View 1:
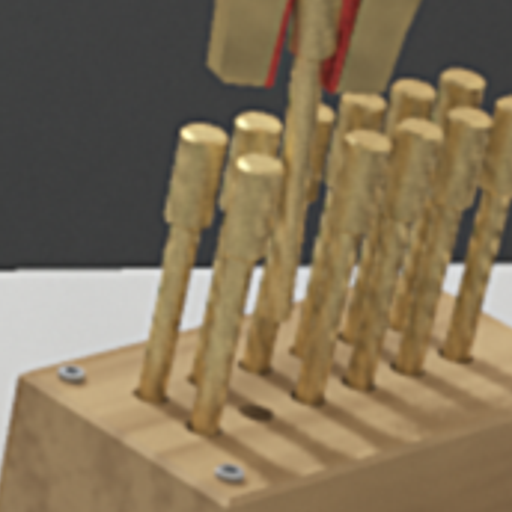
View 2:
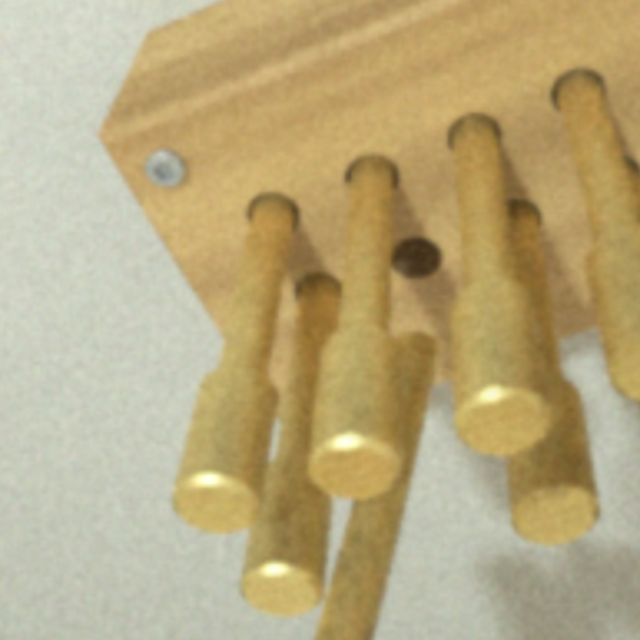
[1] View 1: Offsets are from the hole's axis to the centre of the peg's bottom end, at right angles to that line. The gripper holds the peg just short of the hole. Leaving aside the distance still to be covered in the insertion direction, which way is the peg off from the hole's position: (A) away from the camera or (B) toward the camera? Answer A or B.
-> A

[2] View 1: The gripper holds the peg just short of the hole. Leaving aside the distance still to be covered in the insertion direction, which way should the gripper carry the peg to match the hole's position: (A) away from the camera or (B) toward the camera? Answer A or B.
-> B

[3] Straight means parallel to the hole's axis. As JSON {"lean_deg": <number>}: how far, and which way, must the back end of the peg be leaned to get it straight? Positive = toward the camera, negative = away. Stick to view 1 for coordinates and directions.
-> {"lean_deg": -12}

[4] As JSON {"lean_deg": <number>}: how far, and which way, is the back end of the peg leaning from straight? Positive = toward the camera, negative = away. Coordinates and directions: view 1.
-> {"lean_deg": 12}

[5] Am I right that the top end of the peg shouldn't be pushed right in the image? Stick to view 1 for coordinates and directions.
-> No

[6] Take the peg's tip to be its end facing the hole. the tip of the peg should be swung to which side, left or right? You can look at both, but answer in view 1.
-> left
